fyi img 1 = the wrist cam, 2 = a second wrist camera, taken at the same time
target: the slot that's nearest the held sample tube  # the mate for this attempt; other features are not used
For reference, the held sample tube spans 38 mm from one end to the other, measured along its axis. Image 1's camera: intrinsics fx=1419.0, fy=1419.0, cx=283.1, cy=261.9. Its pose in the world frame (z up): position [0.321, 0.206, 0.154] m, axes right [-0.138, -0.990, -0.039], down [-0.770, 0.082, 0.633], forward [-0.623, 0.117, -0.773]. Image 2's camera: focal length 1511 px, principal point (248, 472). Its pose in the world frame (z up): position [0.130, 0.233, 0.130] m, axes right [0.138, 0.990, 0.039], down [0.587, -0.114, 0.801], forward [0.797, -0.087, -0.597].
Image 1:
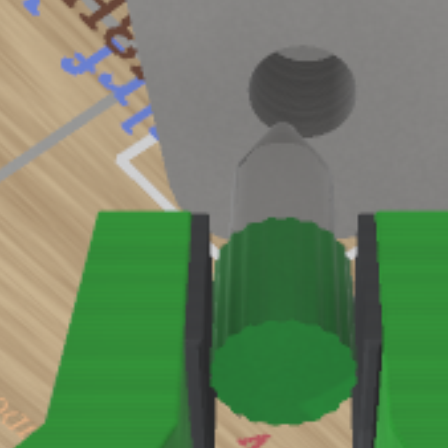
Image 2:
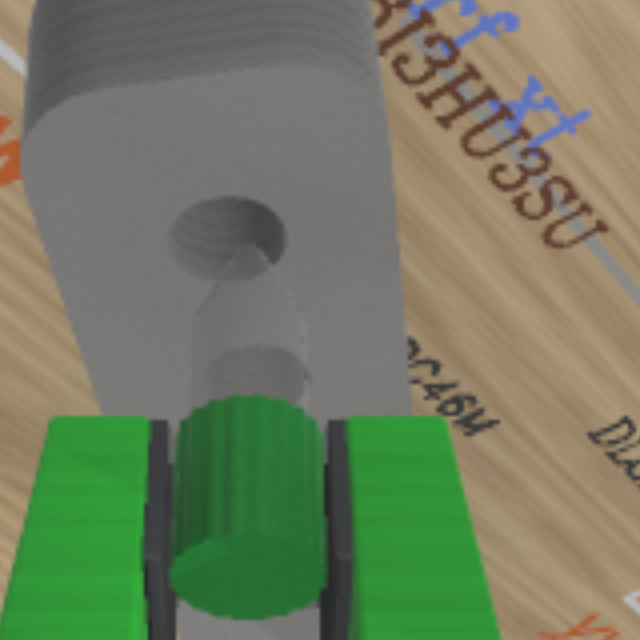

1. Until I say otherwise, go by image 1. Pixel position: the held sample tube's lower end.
(282, 132)
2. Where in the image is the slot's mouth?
(302, 92)
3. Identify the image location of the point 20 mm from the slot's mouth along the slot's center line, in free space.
(296, 201)
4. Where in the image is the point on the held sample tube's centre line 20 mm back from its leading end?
(282, 248)
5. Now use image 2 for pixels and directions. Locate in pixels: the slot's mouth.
(227, 240)
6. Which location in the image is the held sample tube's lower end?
(249, 254)
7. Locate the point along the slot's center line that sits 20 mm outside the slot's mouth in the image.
(233, 394)
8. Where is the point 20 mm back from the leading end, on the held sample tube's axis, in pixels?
(248, 412)
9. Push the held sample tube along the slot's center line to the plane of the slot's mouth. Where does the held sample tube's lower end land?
(247, 223)
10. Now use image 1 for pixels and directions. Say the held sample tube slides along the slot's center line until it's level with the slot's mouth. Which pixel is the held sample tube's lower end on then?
(283, 110)
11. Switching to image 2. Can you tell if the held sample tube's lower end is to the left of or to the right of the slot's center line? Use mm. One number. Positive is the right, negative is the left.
2.1
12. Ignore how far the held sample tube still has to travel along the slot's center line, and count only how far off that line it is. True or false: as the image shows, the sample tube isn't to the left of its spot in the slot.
True
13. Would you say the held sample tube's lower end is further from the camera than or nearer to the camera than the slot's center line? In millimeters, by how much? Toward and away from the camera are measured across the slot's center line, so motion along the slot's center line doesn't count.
Nearer, 2.3 mm
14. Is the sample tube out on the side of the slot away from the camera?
No
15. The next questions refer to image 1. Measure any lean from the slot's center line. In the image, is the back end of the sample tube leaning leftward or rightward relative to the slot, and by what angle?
Rightward, 2°
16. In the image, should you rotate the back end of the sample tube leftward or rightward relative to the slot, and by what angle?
Leftward, 2°
